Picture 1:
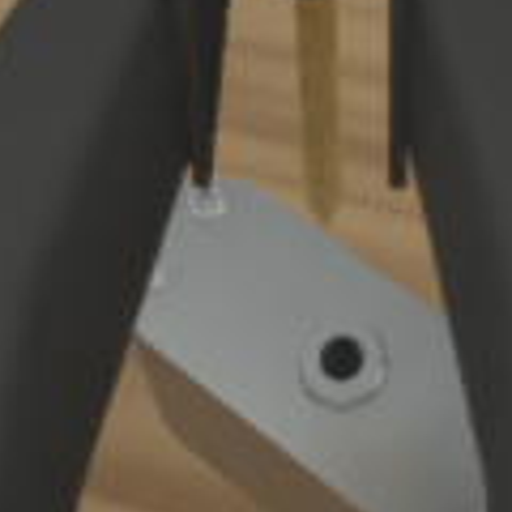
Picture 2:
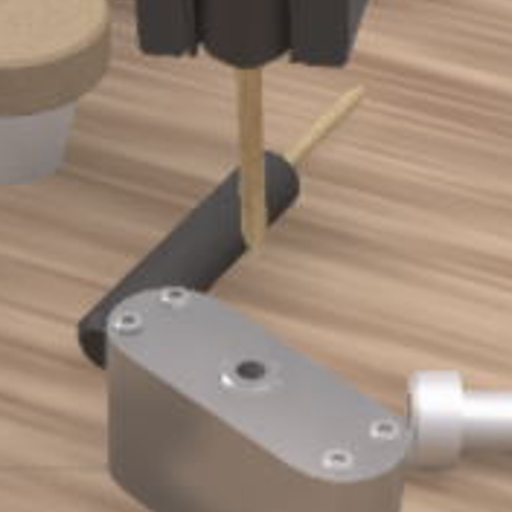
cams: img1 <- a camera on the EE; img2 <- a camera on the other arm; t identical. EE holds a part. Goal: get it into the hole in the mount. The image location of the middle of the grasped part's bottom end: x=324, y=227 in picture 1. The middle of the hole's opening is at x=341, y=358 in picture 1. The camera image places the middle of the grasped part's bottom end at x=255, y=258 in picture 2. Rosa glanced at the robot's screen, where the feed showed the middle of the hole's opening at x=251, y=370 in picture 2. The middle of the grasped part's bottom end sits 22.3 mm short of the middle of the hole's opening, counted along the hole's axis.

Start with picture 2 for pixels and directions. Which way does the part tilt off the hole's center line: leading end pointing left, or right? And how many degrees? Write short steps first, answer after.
Leading end at x=255, y=258
30 mm back along its center line: x=249, y=89
If it were straight, that would be at x=263, y=73
The difference has a component of 13.2 px left
At about 7.67 px/mm, that's 13.2 / 7.67 = 1.7 mm
Its top leans asin(1.7 / 30) = 3° that way, so its leading end points right
So: 3 deg right

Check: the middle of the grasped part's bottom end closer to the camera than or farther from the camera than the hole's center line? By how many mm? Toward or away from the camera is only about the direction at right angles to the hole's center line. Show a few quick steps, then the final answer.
Picture 2: leading end at x=255, y=258, hole at x=251, y=370
Picture 1: leading end at x=324, y=227, hole at x=341, y=358
Let g be the gap along the axis, d the offset away from picture 2's camera, and s the offset to the right in picture 2
s ≈ -0.1 mm
In picture 2 it looks 15.7 mm out along the axis: 0.78 g + 0.62 d = 15.7
In picture 1 it looks 11.0 mm out along the axis: 0.38 g - 0.92 d + 0.05 s = 11.0
Solving: g = 22.3 mm, d = -2.7 mm
So: 2.7 mm closer

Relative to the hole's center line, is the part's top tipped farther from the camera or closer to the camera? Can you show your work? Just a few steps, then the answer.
If it were straight, the part would be seen about 54° from end-on
It's seen about 47° from end-on
Its top leans 54 - 47 = 7° closer to the camera, so its leading end points farther from the camera
So: closer
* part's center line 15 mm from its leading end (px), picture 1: x=320, y=124
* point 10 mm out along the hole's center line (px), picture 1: x=335, y=314
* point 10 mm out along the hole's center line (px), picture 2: x=253, y=316
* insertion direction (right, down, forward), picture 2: [-0.01, 0.79, 0.62]
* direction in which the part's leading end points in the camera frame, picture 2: [0.05, 0.71, 0.70]
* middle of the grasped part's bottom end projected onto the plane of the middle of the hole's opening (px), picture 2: x=249, y=381
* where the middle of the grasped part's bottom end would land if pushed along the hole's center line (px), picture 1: x=340, y=331

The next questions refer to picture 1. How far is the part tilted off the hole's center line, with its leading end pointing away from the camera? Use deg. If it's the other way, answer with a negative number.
-7

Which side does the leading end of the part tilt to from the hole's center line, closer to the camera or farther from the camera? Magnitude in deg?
7 deg closer
